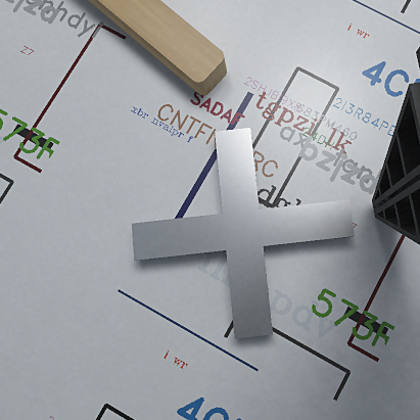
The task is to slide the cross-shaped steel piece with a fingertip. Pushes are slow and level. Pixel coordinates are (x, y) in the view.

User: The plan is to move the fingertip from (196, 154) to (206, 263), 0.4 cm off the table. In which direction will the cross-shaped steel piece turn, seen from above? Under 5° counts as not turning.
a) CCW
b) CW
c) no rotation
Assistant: a
